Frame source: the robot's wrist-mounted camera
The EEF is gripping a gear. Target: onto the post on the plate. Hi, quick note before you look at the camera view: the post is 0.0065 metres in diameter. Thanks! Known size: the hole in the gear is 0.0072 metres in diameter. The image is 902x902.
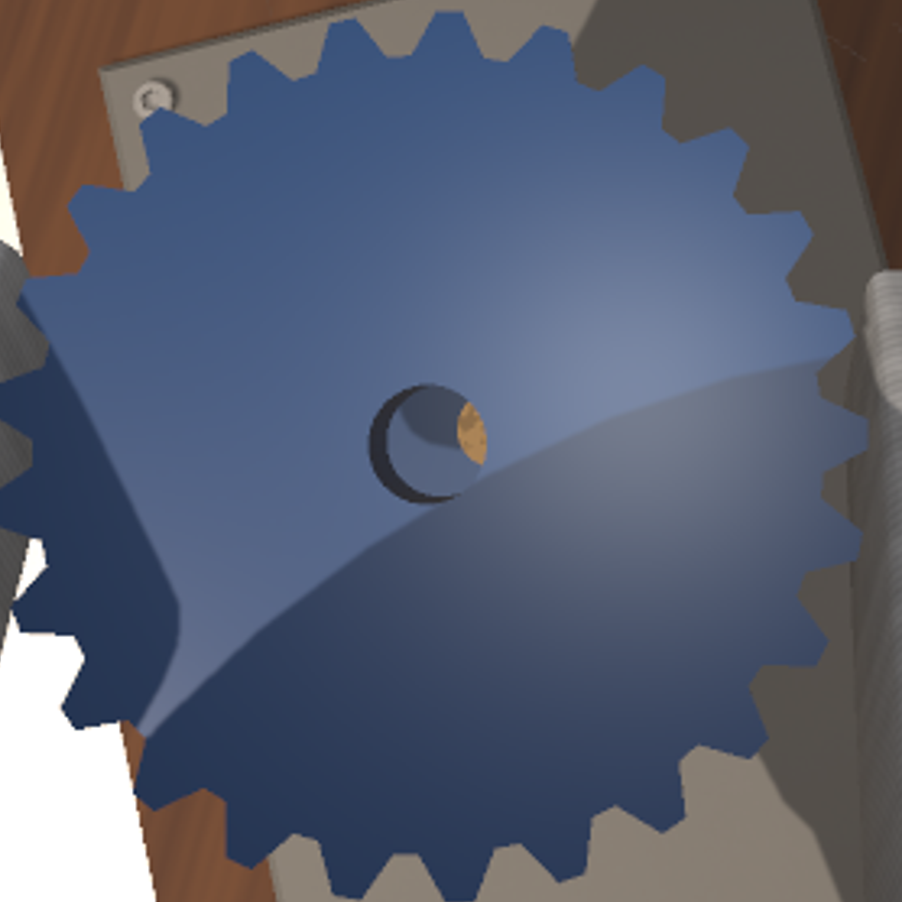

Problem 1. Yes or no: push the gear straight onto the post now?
Yes. It's lined up and straight, so slide it straight on.
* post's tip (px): (494, 428)
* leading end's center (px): (442, 440)
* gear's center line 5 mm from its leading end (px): (433, 442)
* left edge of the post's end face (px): (457, 428)
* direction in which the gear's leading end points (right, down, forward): [0.01, 0.12, 0.99]
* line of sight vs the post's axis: 5°
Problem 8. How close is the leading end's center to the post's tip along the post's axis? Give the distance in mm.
Can't tell exactly from nearly end-on: roughly 31 to 48 mm. A side view would settle it.
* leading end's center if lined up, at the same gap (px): (440, 441)
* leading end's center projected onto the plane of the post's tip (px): (495, 428)
